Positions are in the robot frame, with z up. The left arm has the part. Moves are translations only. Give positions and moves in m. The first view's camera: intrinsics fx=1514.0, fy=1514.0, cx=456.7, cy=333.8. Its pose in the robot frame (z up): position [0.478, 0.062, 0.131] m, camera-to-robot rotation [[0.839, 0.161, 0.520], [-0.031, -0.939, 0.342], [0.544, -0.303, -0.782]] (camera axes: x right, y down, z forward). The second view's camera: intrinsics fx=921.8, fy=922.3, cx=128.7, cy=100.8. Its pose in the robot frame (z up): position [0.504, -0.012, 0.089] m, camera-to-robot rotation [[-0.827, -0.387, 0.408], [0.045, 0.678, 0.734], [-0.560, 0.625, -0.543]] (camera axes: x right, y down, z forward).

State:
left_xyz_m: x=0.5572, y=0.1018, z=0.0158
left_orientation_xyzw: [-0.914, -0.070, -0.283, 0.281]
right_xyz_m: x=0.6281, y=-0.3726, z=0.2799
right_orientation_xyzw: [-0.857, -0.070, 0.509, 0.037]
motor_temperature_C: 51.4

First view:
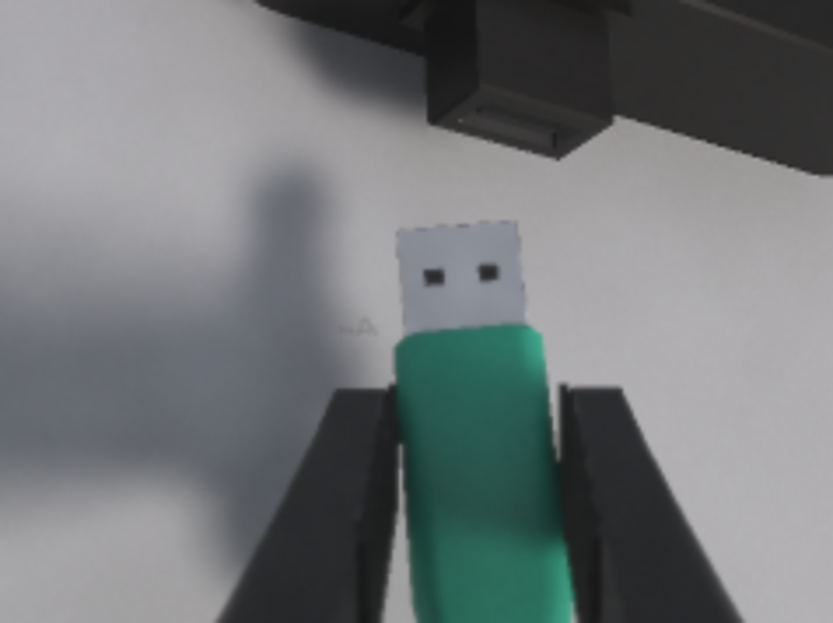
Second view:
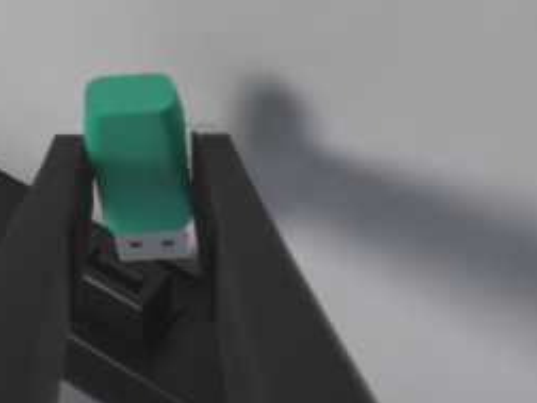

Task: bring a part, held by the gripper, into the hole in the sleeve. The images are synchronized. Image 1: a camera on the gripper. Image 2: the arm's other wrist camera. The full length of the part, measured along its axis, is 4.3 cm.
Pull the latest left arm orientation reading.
[-0.914, -0.070, -0.283, 0.281]
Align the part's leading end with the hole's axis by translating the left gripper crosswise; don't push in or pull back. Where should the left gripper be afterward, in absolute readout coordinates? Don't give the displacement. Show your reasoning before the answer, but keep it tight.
Now at x=0.5572, y=0.1018, z=0.0158
Move by x=0.0092, y=0.0000, z=-0.0006
x: 0.5572 + 0.0092 = 0.5664
y: 0.1018 + 0.0000 = 0.1018
z: 0.0158 - 0.0006 = 0.0152
Answer: x=0.5664, y=0.1018, z=0.0152
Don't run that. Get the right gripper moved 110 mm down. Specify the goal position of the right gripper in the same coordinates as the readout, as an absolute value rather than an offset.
x=0.6281, y=-0.3726, z=0.1699
